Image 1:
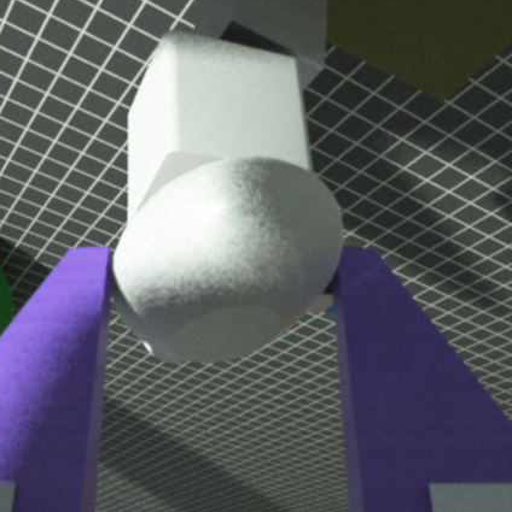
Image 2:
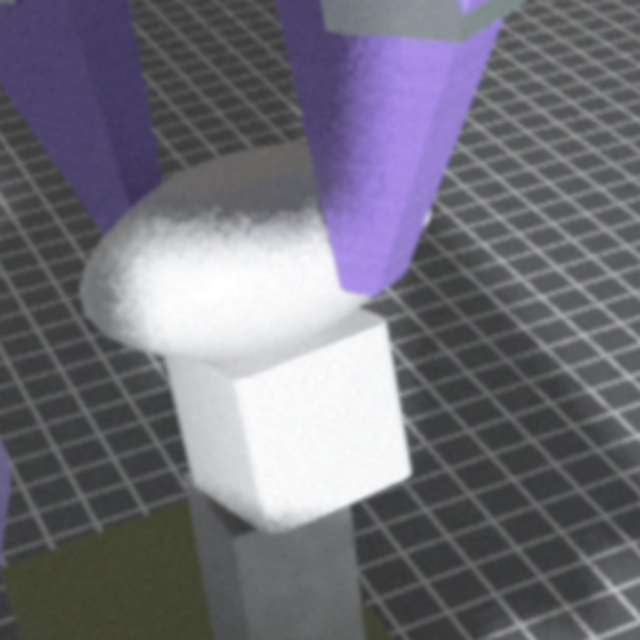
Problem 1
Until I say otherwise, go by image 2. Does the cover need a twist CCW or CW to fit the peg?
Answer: It needs a 7° twist CW.

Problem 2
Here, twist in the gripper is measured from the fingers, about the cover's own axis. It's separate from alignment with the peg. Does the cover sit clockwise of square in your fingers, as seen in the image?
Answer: Yes

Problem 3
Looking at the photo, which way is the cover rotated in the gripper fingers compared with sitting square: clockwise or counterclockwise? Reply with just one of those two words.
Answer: clockwise

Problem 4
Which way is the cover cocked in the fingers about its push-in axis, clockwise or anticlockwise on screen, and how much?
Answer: clockwise, 21°

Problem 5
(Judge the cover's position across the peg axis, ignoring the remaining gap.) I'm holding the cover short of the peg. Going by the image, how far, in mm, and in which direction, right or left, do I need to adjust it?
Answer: 5 mm, left

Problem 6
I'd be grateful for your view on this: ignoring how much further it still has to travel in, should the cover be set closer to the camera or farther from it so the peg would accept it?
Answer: farther

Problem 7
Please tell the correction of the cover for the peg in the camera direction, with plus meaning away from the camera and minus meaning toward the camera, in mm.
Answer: +4 mm

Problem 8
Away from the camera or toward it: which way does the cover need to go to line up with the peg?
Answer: away

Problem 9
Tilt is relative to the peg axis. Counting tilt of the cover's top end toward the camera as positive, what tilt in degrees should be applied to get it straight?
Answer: 9°

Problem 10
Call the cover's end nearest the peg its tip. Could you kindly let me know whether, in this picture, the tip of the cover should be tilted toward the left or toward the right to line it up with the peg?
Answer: The tip should be tilted toward the left.

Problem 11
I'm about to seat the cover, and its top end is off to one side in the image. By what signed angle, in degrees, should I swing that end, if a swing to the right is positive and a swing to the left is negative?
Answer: 3°
